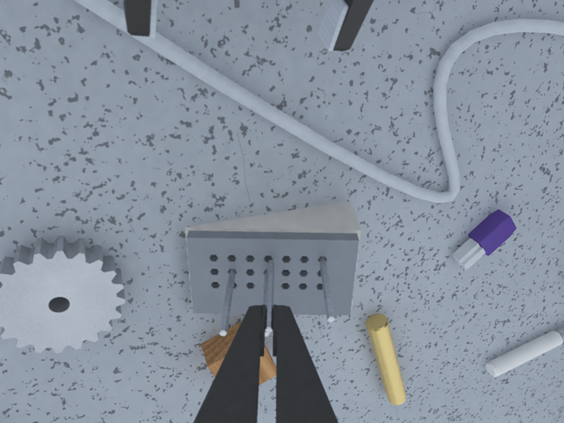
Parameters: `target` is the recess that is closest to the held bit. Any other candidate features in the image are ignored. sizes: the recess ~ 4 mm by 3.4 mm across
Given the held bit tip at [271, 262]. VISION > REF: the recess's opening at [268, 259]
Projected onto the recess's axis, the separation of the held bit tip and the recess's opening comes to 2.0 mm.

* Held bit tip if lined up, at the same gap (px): [268, 261]
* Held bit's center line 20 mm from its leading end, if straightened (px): [270, 290]
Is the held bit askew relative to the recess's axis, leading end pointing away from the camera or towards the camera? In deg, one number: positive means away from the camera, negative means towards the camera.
0
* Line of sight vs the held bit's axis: 35 degrees
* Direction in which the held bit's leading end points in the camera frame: [0.00, -0.47, 0.88]
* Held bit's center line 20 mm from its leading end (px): [270, 290]
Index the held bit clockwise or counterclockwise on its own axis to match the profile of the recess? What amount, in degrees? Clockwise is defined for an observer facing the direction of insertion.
Can't tell exactly from this view: probably between 24 degrees clockwise and 17 degrees counterclockwise. A closer look or another angle would help.
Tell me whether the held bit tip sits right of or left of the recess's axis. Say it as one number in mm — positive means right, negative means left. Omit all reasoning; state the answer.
1.3
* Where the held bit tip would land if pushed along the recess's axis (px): [271, 259]
